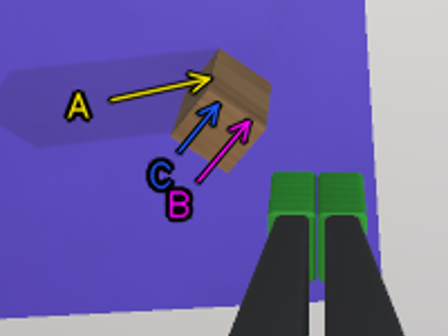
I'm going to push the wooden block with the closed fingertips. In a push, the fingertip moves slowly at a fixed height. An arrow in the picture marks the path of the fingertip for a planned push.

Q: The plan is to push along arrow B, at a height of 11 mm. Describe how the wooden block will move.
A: It slides, and turns counterclockwise by about 45° (seen from above).
